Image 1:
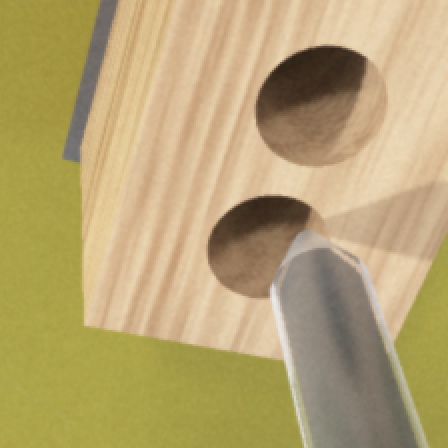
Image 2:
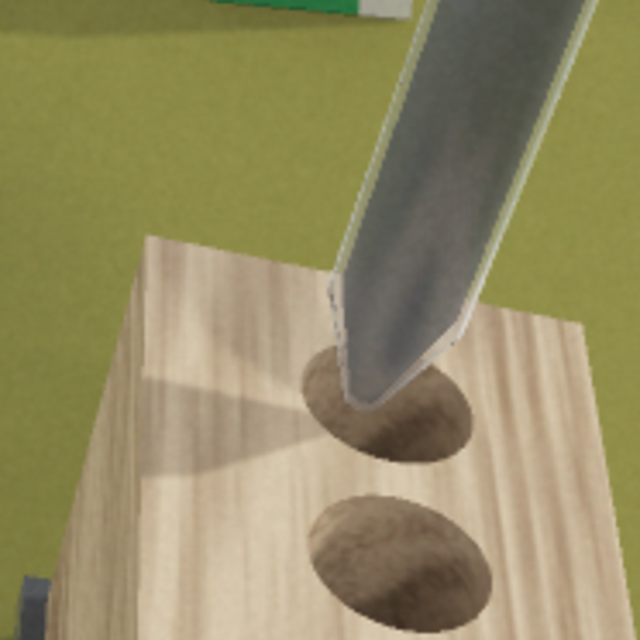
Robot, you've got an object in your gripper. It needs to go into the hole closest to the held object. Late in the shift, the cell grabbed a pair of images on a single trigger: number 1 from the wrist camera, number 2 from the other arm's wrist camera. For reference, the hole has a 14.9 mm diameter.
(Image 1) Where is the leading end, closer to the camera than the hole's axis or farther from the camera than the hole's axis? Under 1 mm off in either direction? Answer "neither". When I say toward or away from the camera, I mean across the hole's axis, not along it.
closer
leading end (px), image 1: [306, 240]
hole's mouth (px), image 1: [268, 248]
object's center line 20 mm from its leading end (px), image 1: [336, 344]
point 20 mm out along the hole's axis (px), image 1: [292, 351]
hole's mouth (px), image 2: [387, 402]
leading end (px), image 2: [361, 400]
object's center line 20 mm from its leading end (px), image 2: [435, 202]
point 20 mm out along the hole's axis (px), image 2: [462, 209]
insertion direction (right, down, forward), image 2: [-0.28, 0.66, 0.70]
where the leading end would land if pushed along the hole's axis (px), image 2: [352, 424]
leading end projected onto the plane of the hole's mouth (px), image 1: [303, 228]

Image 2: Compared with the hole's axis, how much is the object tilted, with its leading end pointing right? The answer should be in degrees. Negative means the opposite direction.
0
